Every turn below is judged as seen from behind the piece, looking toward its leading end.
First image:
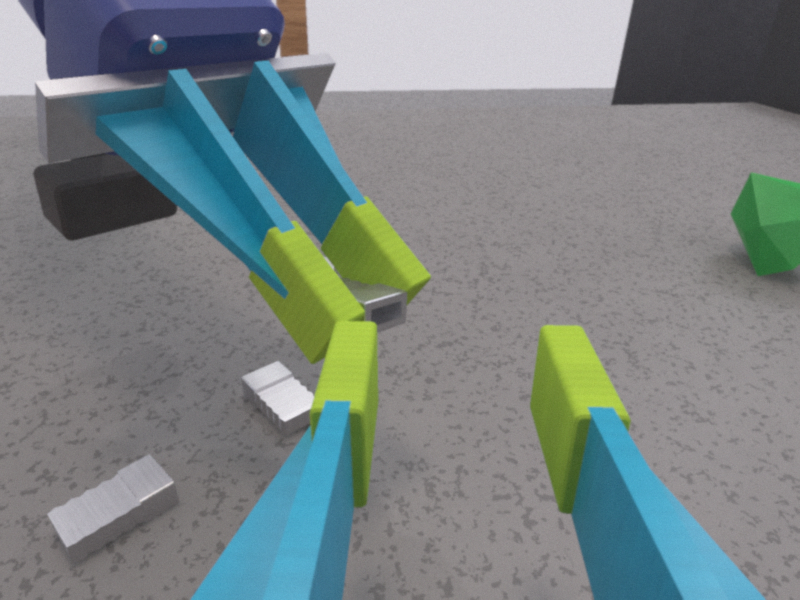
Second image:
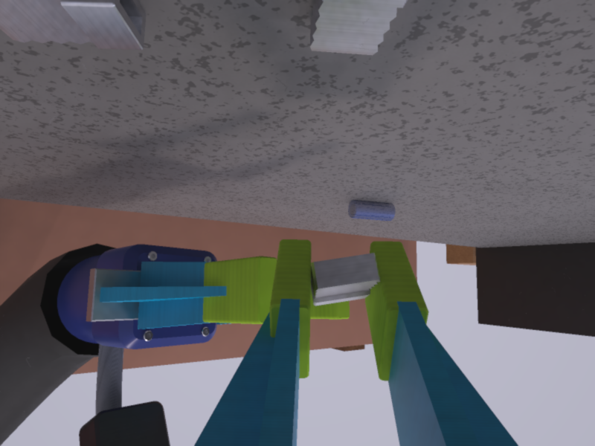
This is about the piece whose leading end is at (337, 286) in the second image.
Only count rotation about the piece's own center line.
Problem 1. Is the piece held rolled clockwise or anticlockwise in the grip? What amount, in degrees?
Anticlockwise, 10°
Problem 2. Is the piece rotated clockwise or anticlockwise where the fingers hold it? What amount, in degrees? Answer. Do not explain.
Anticlockwise, 10°
